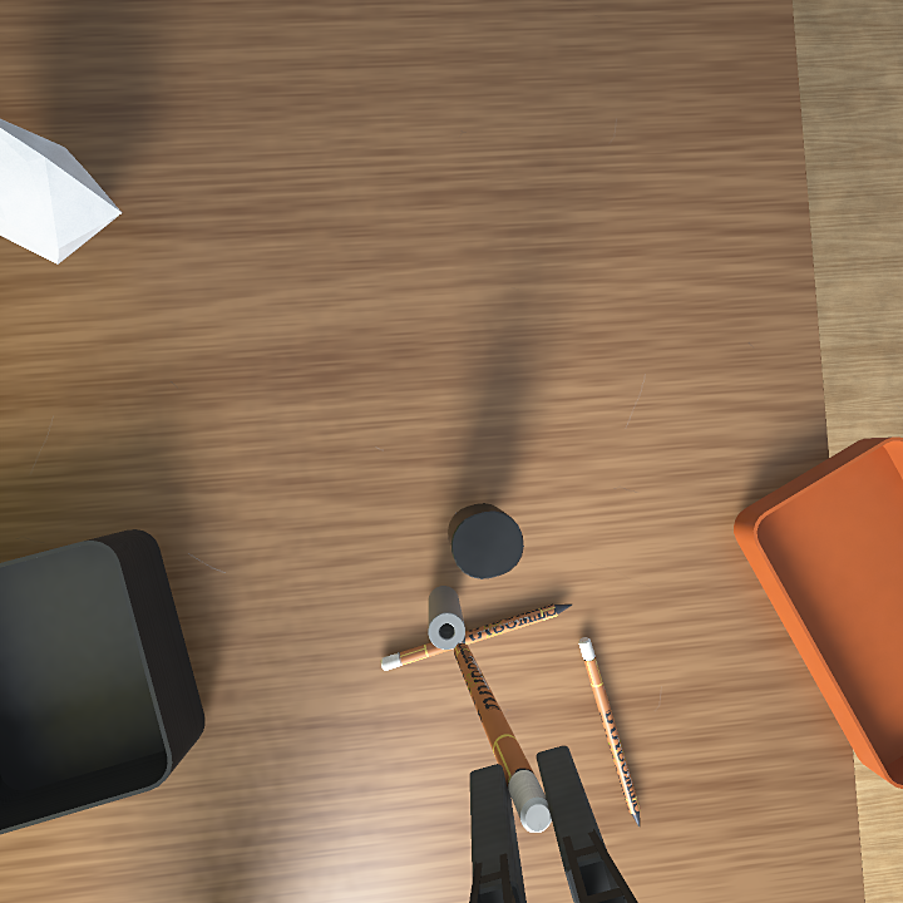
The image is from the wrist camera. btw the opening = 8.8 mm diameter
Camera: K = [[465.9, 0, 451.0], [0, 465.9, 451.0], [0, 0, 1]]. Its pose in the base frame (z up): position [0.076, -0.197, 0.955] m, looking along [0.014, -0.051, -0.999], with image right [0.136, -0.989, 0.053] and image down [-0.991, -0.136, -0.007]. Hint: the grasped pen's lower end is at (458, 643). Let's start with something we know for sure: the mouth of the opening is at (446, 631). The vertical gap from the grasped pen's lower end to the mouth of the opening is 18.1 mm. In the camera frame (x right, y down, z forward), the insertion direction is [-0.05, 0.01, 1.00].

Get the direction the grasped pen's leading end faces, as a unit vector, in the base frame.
[-0.10, 0.06, -0.99]

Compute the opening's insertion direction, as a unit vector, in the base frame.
[0.00, 0.00, -1.00]

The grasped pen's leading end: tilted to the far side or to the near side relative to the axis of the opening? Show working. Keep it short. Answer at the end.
Leading end at (458, 643)
50 mm back along its center line: (475, 680)
If it were straight, that would be at (466, 691)
The difference has a component of 8.9 px to the near side
At about 2.37 px/mm, that's 8.9 / 2.37 = 3.8 mm
Its back end leans asin(3.8 / 50) = 4° that way, so its leading end points to the far side
=> Far side

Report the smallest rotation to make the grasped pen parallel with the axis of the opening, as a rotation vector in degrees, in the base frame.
[-4, -6, 0]

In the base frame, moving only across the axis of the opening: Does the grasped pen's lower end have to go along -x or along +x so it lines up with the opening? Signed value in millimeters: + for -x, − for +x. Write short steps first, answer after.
Move right ≈ -5.1 mm, along [0.27, -0.96, 0.00]
Move to the far side ≈ -0.3 mm, along [-0.96, -0.27, 0.00]
x: -5.1 × 0.27 + -0.3 × -0.96 = -1.1 mm
=> 1.1

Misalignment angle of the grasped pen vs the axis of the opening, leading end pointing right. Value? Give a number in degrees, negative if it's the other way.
-5

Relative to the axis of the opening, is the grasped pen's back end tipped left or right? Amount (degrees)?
5° right
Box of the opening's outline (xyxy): [439, 623, 454, 639]
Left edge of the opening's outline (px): (439, 632)
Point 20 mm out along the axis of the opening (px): (448, 645)
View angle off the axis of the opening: 21°
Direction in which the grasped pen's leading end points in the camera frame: [-0.13, 0.09, 0.99]
